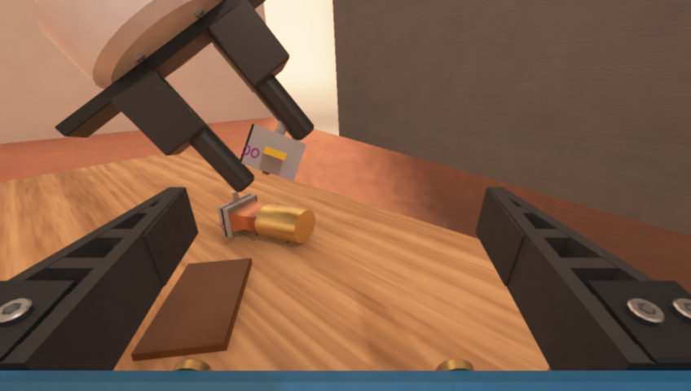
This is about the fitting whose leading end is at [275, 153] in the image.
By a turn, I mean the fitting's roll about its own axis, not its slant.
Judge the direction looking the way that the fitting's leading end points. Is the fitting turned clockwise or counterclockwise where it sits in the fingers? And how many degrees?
clockwise, 30°
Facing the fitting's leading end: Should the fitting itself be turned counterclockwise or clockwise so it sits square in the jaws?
clockwise
